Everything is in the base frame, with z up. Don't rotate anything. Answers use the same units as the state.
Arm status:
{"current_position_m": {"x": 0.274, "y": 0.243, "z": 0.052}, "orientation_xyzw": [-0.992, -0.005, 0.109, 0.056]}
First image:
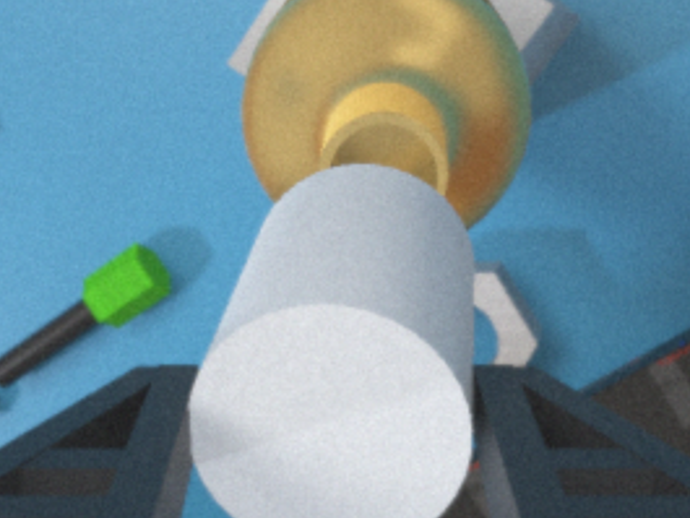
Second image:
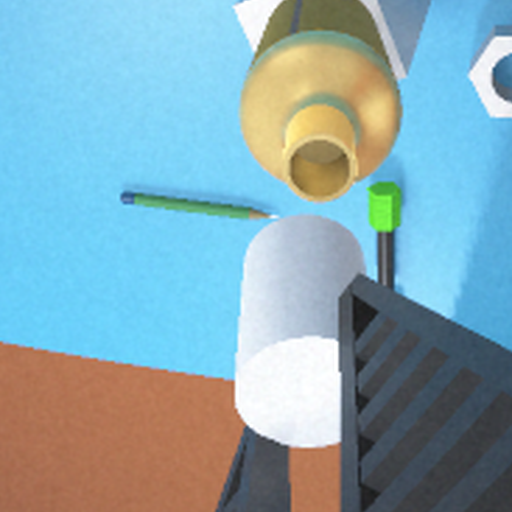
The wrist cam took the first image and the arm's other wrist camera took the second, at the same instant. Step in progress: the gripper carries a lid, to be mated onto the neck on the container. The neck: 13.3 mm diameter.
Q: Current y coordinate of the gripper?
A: 0.243
